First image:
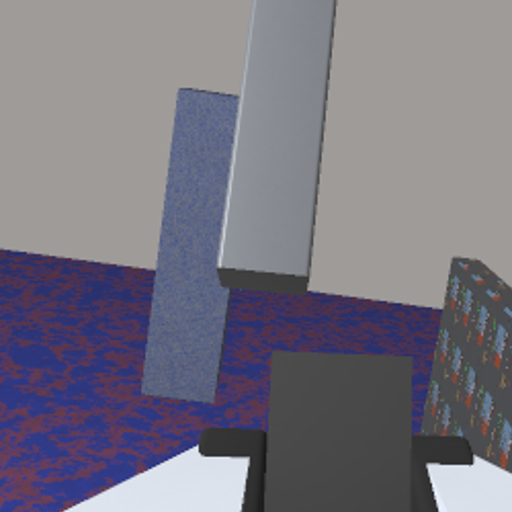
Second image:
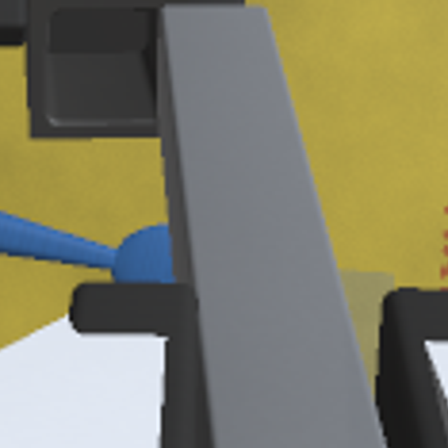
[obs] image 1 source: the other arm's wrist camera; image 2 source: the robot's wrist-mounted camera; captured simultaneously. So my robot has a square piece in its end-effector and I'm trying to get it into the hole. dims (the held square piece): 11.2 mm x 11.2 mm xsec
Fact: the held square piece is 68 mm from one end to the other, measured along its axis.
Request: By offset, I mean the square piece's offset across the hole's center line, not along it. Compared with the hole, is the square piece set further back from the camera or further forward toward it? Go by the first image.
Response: Further forward

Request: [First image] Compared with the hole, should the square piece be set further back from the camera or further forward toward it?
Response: Further back

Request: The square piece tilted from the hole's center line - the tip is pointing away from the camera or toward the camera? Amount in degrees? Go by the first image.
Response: toward, 5°

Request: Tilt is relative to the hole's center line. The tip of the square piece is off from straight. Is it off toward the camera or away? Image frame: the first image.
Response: toward

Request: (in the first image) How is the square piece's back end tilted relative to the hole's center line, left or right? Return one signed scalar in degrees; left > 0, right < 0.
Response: -3

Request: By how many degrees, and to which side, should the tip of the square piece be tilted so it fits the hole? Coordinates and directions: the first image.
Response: 3° to the right
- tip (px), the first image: x=263, y=282
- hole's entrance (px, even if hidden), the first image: x=337, y=357
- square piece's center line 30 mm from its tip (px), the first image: x=288, y=67
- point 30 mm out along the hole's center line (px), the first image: x=345, y=136
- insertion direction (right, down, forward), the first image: [-0.04, 0.98, -0.22]
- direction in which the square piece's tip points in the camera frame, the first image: [-0.09, 0.95, -0.30]
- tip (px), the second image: x=211, y=55
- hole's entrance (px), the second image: x=108, y=67
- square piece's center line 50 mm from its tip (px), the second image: x=267, y=366
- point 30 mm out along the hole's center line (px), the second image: x=133, y=195
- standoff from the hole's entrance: 8.7 mm
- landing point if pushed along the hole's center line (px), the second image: x=200, y=25
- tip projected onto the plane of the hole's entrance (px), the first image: x=259, y=352
